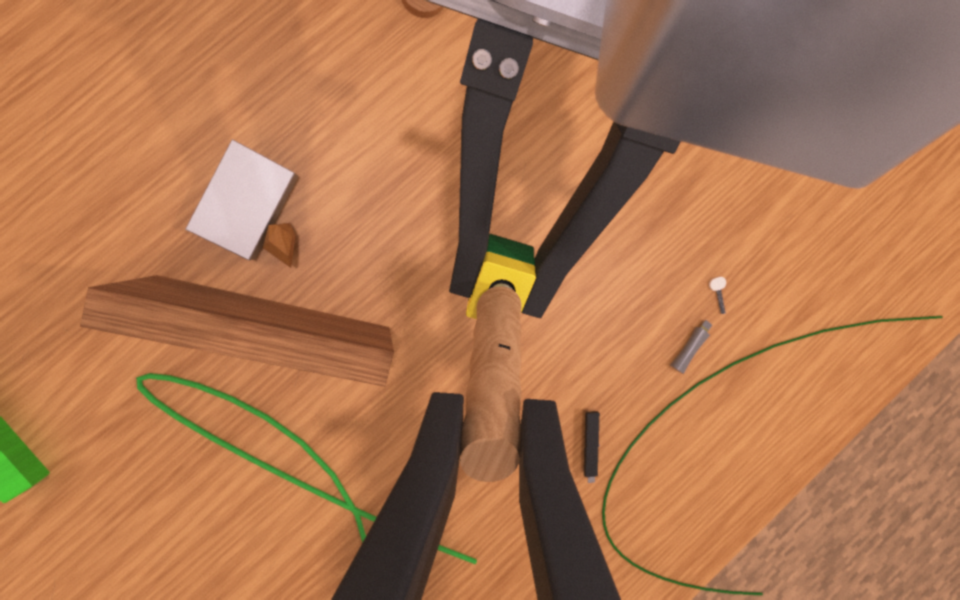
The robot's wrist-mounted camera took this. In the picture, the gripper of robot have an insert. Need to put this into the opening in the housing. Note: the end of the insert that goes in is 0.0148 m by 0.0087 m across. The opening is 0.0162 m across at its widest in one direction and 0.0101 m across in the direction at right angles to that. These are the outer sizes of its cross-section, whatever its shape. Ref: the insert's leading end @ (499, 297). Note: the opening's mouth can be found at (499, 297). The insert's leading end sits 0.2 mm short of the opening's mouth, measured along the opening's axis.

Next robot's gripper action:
It's lined up and straight, so slide it straight in.
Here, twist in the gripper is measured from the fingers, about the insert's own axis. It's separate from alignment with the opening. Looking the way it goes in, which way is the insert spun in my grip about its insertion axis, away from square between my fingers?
Clockwise
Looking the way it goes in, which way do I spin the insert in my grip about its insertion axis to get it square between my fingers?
Counterclockwise
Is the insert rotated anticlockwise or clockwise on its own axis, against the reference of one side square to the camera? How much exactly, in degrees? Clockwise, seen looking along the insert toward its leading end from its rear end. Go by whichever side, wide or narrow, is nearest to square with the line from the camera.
clockwise, 15°
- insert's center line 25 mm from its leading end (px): (496, 339)
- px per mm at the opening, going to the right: 2.7
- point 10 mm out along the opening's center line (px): (498, 312)
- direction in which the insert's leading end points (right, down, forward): [0.06, -0.56, 0.83]
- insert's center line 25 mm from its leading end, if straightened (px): (496, 339)
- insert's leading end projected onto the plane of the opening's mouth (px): (499, 297)
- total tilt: 0°
